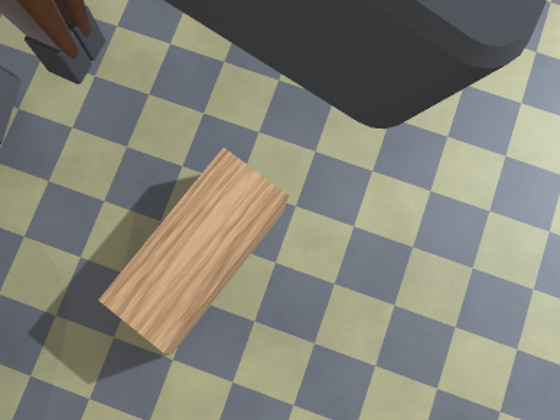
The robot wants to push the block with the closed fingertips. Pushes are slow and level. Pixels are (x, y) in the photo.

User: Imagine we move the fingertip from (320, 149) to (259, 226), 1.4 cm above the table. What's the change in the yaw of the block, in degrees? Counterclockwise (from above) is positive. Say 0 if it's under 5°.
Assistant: -7
